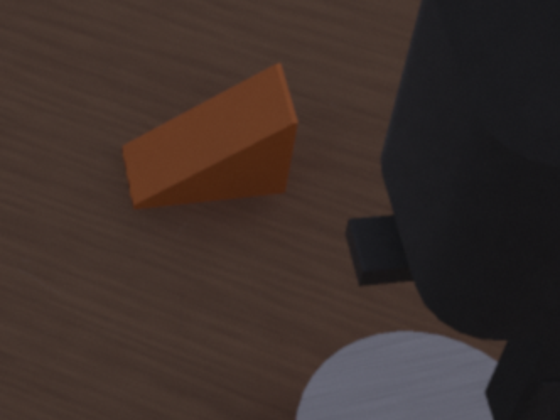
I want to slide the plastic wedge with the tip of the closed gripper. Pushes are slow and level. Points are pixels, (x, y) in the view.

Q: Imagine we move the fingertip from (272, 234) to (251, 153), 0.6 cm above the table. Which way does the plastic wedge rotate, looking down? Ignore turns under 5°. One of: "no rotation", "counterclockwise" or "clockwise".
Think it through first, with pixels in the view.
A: In the view, it goes mostly up.
The center of mass is at (227, 145). Projected to the push's height, it's at (225, 160).
The push's line passes right of the center of mass.
Pushing up, right of the center of mass, turns it counterclockwise.
Answer: counterclockwise
